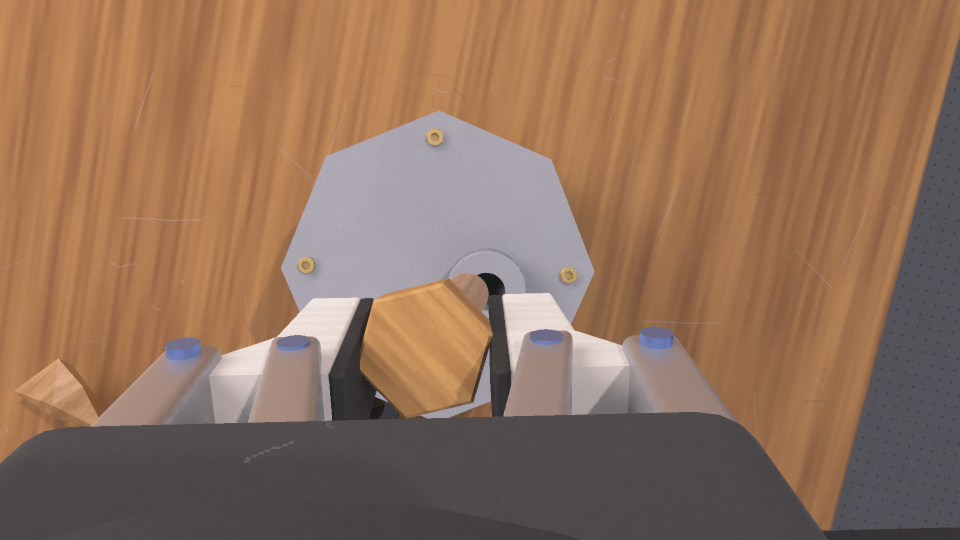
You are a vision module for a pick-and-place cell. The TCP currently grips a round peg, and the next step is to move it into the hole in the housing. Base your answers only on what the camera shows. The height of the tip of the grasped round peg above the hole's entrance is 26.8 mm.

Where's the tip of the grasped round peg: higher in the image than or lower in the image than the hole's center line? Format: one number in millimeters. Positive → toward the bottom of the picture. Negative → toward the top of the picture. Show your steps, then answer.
Tip at [467, 294], hole at [486, 291]
Gap along the axis ≈ 26.8 mm
Pushed straight in, it lands at [468, 280]
Its miss has a component of 10.9 px toward the top of the picture
Scale that way ≈ 3.49 px/mm
Offset = 10.9 / 3.49 = 3.1 mm
Final answer: -3.1
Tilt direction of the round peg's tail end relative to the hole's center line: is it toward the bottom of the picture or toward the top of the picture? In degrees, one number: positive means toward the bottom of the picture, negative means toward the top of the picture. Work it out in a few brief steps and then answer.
Tip at [467, 294]
50 mm back along its center line: [445, 322]
If it were straight, that would be at [465, 332]
The difference has a component of 9.3 px toward the top of the picture
At about 5.27 px/mm, that's 9.3 / 5.27 = 1.8 mm
Its tail end leans asin(1.8 / 50) = 2° that way, so its tip points toward the bottom of the picture
Final answer: -2
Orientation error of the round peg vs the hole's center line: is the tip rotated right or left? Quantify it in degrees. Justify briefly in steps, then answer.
Tip at [467, 294]
50 mm back along its center line: [445, 322]
If it were straight, that would be at [465, 332]
The difference has a component of 19.5 px left
At about 5.34 px/mm, that's 19.5 / 5.34 = 3.7 mm
Its tail end leans asin(3.7 / 50) = 4° that way, so its tip points right
Final answer: Right, 4°
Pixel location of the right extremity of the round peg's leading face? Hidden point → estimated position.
[488, 294]
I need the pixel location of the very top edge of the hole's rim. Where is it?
[486, 272]
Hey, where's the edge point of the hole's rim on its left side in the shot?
[467, 291]
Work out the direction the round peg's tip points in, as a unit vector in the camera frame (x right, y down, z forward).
[0.07, -0.08, 0.99]
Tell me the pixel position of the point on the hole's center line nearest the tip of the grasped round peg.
[487, 306]
